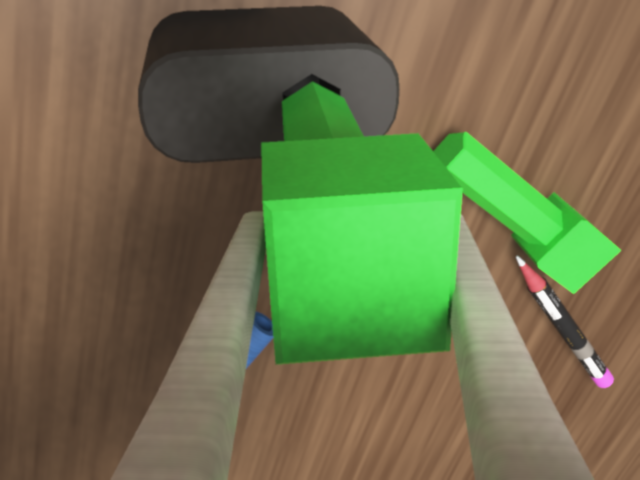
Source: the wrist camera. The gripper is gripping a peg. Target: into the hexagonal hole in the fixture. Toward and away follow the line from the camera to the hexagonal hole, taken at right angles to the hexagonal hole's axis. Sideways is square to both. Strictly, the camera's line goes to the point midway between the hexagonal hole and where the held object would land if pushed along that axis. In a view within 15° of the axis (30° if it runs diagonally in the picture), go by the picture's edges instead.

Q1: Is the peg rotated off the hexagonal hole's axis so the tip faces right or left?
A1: right
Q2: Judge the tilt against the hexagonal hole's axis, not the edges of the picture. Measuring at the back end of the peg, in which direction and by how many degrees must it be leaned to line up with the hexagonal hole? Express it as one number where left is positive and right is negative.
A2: -3°
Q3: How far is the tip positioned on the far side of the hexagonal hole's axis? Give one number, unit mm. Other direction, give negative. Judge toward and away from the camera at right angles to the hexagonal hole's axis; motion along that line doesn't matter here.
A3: -2.0
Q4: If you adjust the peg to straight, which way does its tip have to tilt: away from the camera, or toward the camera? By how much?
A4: Toward the camera, 7 degrees
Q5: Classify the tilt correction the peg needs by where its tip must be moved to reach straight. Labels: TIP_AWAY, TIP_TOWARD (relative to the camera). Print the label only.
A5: TIP_TOWARD
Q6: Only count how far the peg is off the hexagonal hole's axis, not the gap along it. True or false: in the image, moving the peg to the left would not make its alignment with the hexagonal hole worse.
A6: False
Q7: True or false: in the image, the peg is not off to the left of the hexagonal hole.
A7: False
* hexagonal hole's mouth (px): (311, 107)
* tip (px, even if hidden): (313, 116)
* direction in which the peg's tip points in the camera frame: [-0.07, -0.44, 0.89]
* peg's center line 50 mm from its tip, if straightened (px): (363, 218)
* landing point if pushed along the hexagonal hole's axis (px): (305, 101)
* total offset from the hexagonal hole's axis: 2.1 mm
